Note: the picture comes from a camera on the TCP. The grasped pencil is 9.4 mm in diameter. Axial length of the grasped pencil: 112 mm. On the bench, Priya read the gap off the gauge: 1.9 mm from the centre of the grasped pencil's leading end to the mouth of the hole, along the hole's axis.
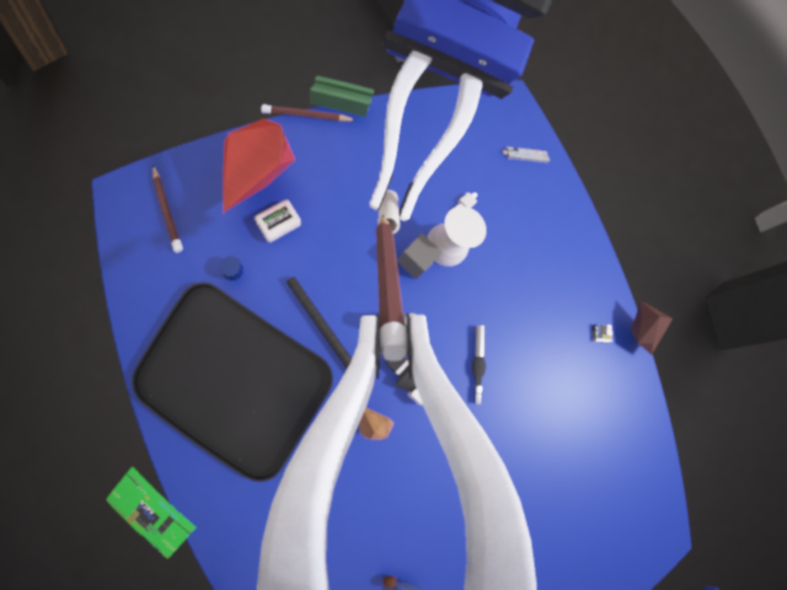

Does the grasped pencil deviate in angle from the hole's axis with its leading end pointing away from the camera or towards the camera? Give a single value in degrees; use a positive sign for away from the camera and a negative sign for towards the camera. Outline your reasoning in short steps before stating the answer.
If it were straight, the grasped pencil would be seen about 23° from end-on
It's seen about 23° from end-on
Its rear end leans 23 - 23 = 0°
Answer: 0

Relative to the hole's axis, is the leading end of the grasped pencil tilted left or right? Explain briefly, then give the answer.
Leading end at (383, 215)
50 mm back along its center line: (386, 258)
If it were straight, that would be at (381, 258)
The difference has a component of 4.8 px right
At about 2.19 px/mm, that's 4.8 / 2.19 = 2.2 mm
Its rear end leans asin(2.2 / 50) = 3° that way, so its leading end points left
Answer: left

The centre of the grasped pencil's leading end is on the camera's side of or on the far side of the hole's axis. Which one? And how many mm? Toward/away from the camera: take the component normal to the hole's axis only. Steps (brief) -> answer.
Leading end at (383, 215), hole at (388, 225)
Gap along the axis ≈ 1.9 mm
Pushed straight in, it lands at (383, 214)
Its miss has a component of 11.4 px towards the camera
Scale that way ≈ 1.57 px/mm
Offset = 11.4 / 1.57 = 7.3 mm
Answer: 7.3 mm to the camera's side

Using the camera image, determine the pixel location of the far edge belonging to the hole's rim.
(388, 233)

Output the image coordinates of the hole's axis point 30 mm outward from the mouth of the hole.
(388, 250)

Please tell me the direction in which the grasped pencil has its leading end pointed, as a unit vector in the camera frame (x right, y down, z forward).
[-0.04, -0.56, 0.83]
